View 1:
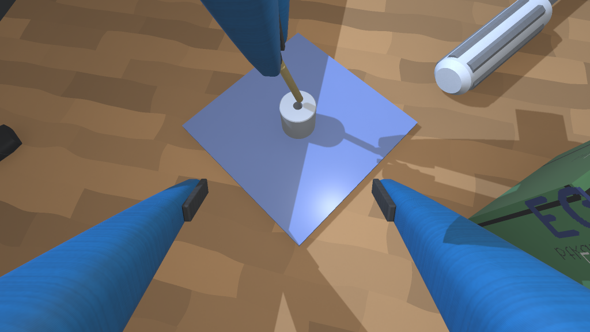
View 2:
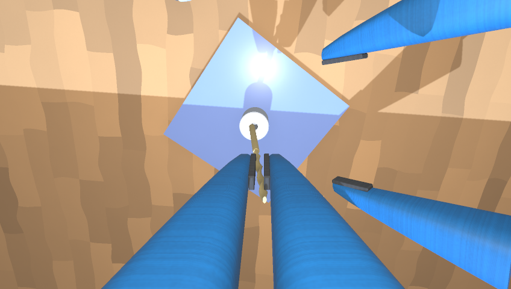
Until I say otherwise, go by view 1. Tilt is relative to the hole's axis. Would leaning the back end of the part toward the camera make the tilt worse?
Yes

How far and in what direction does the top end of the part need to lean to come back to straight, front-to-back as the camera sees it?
4° away from the camera

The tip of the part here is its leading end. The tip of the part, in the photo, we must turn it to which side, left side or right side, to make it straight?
left

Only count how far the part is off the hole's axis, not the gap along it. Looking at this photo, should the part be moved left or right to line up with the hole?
It should be moved left.

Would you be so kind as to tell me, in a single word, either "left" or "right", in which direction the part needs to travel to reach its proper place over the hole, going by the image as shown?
left

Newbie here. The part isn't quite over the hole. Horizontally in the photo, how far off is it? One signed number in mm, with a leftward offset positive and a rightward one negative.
-1 mm

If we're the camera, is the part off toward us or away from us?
away from us

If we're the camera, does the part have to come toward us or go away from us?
toward us
